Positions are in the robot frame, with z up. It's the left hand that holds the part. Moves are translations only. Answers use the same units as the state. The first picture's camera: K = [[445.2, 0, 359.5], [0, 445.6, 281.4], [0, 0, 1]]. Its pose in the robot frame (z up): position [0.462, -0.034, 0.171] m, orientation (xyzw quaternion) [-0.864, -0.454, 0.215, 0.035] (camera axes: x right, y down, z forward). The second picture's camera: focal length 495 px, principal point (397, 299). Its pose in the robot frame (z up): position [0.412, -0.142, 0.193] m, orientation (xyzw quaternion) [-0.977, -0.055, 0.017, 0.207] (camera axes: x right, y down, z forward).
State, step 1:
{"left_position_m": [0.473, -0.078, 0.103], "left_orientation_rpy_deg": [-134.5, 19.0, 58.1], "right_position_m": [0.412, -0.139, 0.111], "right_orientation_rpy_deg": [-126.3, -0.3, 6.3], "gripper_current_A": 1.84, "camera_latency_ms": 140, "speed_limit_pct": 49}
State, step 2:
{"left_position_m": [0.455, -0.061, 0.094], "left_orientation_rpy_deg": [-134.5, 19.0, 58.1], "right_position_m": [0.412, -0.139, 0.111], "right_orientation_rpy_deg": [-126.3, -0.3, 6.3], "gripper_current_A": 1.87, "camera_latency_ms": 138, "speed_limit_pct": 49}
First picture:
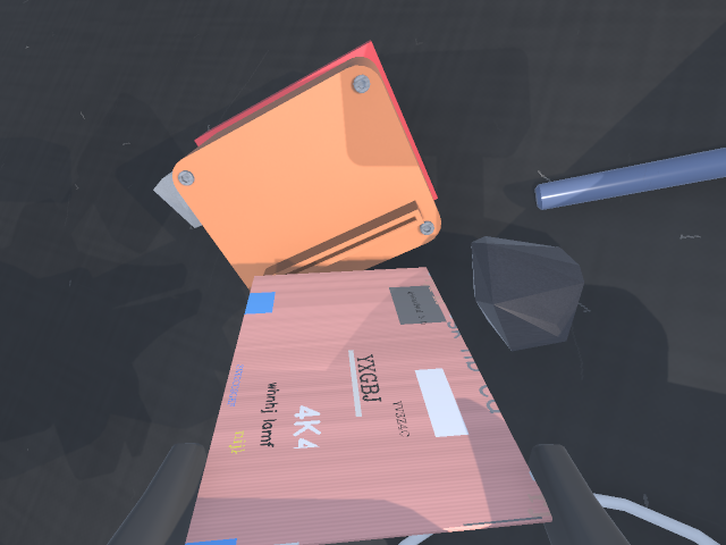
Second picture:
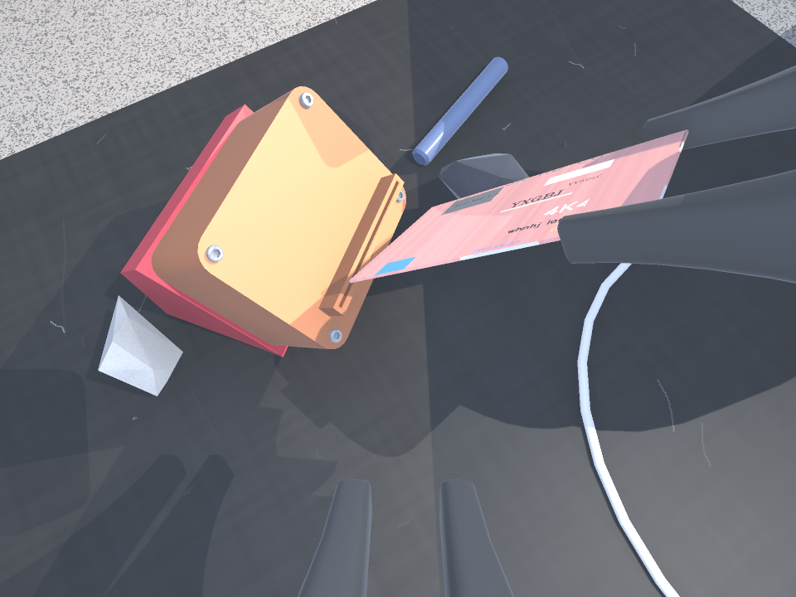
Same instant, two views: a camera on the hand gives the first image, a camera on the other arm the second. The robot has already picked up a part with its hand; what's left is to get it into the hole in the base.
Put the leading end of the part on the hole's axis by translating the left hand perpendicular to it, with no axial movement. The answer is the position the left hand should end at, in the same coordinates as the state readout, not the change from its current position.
[0.454, -0.061, 0.096]

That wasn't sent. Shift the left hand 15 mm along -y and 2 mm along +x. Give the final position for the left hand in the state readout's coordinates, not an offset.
[0.457, -0.076, 0.094]
